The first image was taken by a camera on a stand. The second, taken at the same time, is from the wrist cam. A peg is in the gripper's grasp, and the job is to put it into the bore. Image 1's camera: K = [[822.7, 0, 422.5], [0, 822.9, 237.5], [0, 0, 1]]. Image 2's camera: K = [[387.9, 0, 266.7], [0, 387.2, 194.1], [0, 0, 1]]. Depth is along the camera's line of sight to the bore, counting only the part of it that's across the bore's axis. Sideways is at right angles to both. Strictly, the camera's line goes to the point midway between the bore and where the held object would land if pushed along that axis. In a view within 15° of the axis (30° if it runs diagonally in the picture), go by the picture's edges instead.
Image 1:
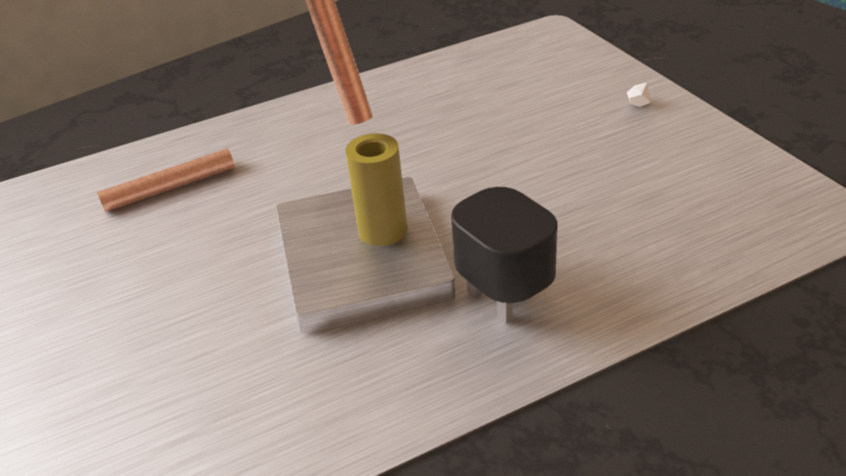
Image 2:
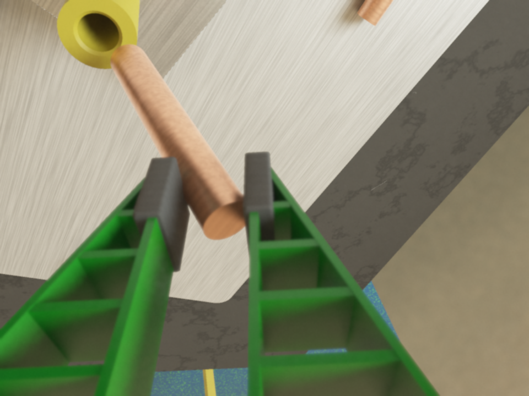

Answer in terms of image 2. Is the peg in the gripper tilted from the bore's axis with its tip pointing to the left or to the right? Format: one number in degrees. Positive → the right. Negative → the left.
-17.7
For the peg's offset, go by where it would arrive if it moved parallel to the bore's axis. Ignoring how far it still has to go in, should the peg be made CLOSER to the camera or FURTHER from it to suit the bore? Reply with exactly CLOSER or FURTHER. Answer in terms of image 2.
CLOSER
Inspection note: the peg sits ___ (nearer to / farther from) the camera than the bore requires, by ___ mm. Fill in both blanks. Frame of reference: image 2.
Farther from, 2 mm
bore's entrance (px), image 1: (371, 147)
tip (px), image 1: (361, 119)
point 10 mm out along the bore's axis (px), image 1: (369, 129)
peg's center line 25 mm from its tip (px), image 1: (343, 69)
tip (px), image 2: (129, 61)
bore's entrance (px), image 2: (98, 34)
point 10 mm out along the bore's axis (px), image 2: (95, 46)
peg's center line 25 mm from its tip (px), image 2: (153, 100)
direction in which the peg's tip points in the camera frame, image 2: [-0.49, -0.66, 0.57]
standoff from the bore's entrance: 10 mm
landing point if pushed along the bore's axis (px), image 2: (130, 50)
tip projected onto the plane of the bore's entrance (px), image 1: (363, 136)
